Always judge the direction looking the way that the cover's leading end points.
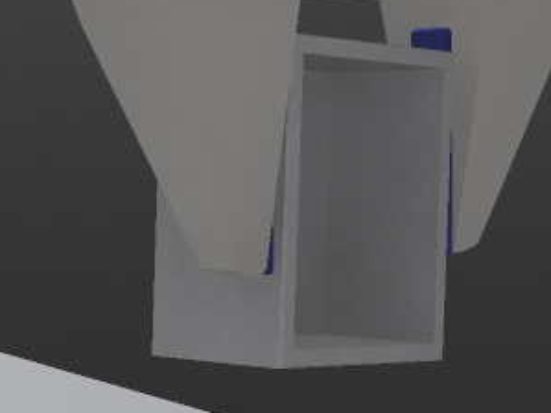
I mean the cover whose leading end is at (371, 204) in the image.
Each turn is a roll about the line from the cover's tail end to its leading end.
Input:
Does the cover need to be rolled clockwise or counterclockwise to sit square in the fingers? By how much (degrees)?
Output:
clockwise, 4°
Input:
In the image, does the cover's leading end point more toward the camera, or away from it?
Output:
toward
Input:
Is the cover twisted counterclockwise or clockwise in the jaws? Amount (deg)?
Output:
counterclockwise, 4°
